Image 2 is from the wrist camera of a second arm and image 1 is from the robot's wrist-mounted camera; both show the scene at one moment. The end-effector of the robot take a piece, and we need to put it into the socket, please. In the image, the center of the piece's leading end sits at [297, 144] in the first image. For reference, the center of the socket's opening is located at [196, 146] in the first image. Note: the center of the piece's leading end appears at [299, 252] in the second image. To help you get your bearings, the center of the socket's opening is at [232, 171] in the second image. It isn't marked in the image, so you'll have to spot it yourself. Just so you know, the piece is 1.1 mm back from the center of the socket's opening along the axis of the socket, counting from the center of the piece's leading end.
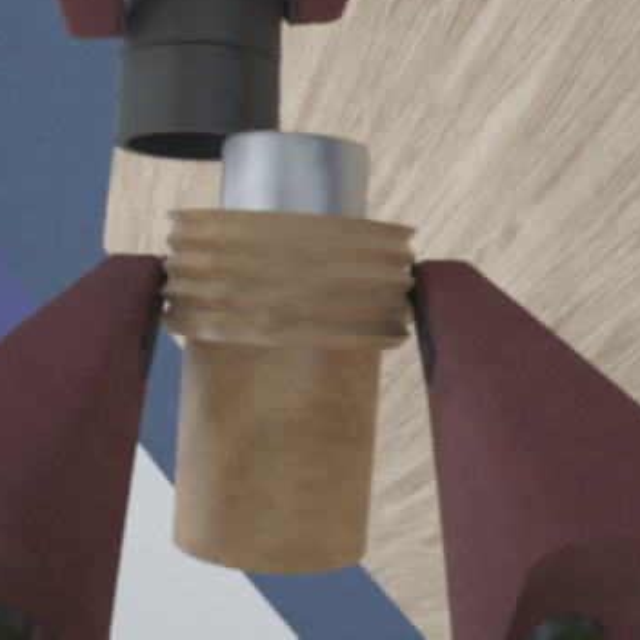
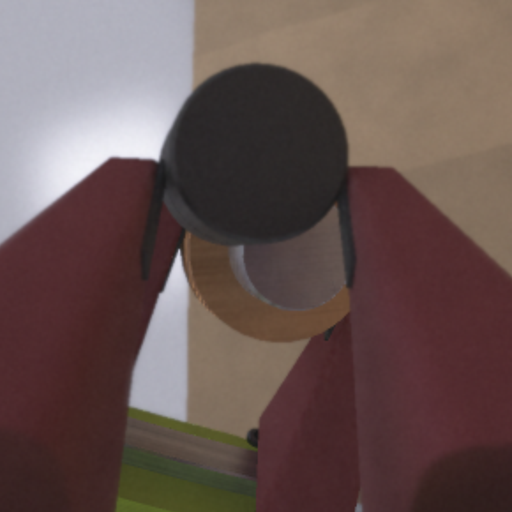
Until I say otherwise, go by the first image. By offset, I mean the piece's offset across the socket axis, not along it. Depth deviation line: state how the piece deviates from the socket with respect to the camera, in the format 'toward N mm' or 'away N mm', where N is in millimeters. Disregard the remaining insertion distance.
toward 8.9 mm

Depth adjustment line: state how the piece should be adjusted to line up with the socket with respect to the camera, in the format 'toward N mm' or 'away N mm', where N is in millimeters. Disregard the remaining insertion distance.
away 8.9 mm

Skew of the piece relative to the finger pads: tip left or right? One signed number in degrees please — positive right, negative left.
+3

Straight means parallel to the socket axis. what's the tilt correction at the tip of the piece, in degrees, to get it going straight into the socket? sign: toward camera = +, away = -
-2°

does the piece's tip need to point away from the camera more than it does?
yes

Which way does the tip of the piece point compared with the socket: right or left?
Right
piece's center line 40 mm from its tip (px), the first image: [273, 477]
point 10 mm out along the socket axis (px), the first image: [193, 223]
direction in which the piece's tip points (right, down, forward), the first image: [0.07, -0.99, 0.12]
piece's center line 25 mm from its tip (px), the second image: [262, 245]
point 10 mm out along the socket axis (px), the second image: [222, 177]
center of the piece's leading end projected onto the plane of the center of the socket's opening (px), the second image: [301, 252]
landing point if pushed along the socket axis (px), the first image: [297, 135]

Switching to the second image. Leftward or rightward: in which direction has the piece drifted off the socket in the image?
Rightward

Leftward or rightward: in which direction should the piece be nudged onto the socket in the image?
Leftward
